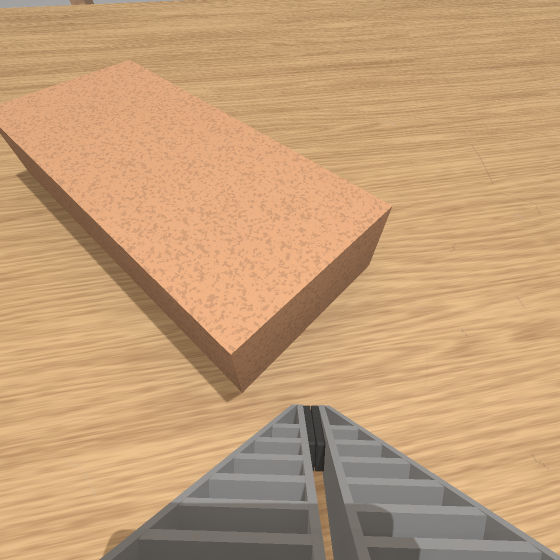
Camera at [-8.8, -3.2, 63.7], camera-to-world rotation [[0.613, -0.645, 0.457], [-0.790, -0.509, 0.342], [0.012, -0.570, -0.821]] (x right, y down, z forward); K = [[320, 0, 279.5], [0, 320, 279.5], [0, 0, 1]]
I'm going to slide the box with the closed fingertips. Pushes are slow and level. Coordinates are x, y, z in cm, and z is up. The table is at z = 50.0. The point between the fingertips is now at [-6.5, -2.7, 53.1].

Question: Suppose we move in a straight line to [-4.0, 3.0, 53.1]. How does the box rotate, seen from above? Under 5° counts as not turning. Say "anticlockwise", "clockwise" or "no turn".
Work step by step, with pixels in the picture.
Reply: The push goes from [309, 417] to [229, 273].
In the picture, it goes mostly up.
The center of mass is at [172, 186]. Projected to the push's height, it's at [167, 171].
The push's line passes through the center of mass.
Pushing up, through the center of mass, slides it with almost no turn.
Answer: no turn

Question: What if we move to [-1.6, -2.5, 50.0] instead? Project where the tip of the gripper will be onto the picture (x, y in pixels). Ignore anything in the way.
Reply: [362, 339]

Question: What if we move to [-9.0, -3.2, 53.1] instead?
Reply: [271, 508]

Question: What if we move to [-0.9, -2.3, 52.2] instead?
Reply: [376, 302]

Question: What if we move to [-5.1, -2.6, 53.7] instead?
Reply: [333, 373]

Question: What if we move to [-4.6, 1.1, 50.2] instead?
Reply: [259, 341]
